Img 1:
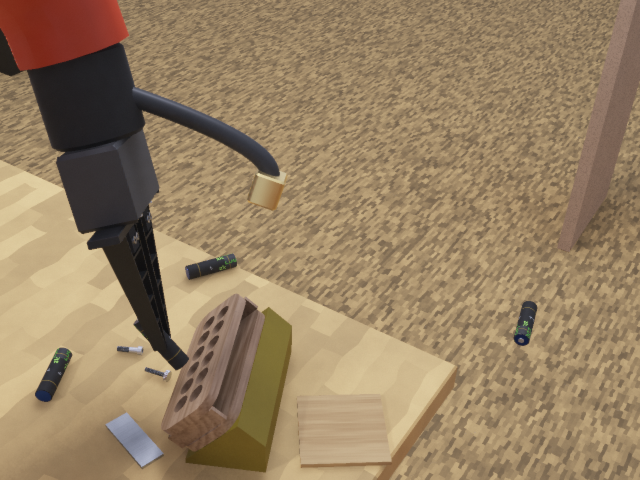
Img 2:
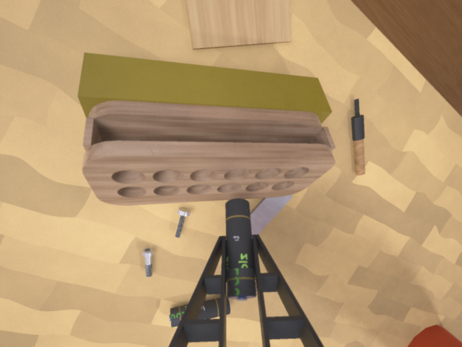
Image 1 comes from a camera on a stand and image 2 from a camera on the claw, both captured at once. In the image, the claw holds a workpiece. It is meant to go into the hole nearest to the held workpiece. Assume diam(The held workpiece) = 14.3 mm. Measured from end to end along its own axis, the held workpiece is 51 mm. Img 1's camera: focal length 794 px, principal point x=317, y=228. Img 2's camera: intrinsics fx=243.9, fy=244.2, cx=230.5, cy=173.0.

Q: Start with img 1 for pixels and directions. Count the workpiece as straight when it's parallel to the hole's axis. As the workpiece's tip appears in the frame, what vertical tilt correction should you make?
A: Tip tilted up
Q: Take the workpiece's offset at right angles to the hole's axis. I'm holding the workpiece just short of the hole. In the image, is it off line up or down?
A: down
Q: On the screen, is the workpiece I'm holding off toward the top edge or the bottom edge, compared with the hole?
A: bottom
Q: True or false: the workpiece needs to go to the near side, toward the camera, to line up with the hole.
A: False
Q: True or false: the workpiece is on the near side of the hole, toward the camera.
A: True
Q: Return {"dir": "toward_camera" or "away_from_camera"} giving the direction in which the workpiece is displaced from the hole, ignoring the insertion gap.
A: {"dir": "toward_camera"}
